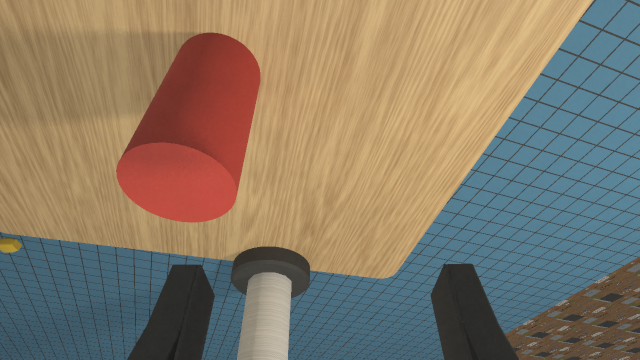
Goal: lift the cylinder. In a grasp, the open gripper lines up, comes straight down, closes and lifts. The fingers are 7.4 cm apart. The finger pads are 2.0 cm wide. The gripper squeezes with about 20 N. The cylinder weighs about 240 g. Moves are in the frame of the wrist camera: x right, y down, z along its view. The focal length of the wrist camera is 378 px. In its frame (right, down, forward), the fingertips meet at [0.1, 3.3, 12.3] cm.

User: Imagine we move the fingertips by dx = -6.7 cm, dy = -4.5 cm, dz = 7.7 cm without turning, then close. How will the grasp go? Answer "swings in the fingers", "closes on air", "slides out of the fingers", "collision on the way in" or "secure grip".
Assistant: secure grip
